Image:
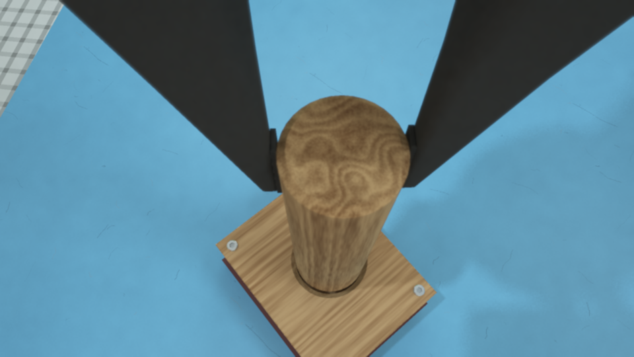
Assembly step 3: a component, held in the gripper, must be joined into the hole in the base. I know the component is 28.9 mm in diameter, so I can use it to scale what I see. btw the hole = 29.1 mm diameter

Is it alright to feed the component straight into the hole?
Yes. It's lined up and straight, so push it straight in.
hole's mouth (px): (329, 259)
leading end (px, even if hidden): (329, 257)
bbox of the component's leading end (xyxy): [300, 229, 358, 287]
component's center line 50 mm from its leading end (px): (333, 227)
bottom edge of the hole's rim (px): (329, 293)
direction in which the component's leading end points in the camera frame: [0.01, 0.35, 0.94]
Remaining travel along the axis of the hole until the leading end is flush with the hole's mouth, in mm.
Hard to tell when looking along the axis: about 0 to 7 mm. A look from the side would help.
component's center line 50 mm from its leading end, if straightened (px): (333, 224)
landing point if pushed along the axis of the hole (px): (329, 259)
